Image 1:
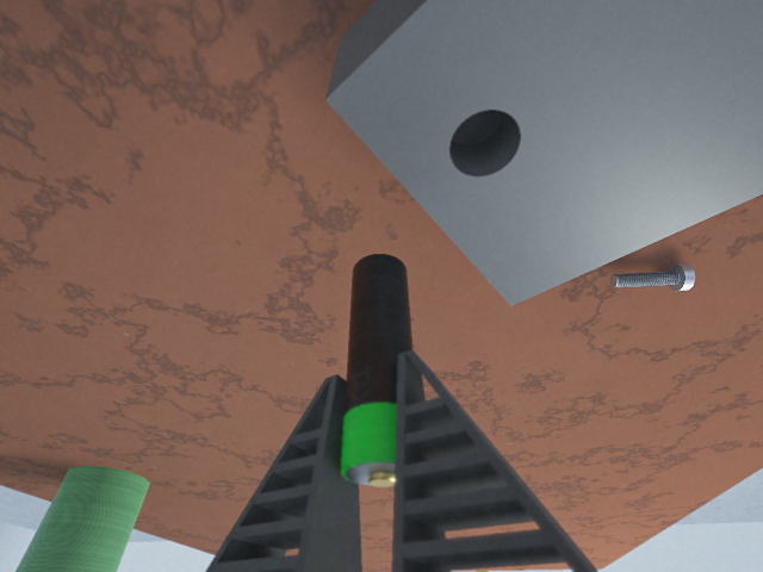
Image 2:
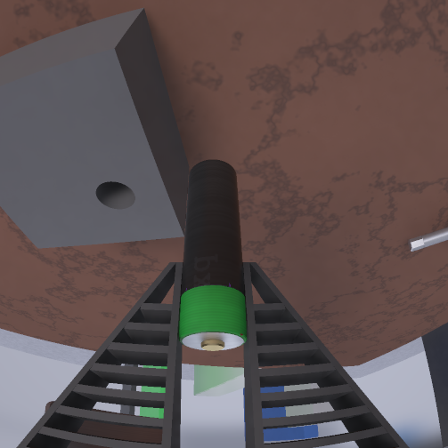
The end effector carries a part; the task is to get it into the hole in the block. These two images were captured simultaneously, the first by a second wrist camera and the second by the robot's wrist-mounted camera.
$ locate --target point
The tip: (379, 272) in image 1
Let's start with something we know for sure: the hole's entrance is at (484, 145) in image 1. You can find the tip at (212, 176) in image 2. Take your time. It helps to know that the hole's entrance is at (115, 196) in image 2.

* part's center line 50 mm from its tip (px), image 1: (381, 475)
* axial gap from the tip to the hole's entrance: 7 mm
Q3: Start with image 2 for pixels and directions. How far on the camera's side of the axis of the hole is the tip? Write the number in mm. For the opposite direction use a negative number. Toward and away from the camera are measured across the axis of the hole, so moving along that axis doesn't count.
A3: 23
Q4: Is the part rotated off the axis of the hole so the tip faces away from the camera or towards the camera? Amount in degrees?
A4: away, 0.7°
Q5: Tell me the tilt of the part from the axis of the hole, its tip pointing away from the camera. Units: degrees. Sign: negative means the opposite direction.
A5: 0.7
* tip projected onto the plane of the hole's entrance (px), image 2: (212, 162)
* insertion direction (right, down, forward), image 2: [0.00, -0.76, 0.65]
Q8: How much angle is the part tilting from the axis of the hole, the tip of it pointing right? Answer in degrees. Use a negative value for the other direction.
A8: 0.4
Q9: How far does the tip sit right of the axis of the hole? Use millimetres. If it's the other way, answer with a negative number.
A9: 31
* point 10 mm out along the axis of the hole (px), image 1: (494, 169)
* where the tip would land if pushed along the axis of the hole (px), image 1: (379, 255)
